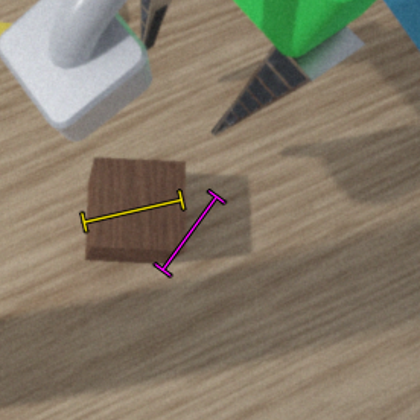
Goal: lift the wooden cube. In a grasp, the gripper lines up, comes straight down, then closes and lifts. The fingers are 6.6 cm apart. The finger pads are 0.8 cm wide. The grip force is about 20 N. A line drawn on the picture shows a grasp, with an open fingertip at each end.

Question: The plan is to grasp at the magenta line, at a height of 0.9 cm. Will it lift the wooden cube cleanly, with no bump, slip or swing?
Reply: No.
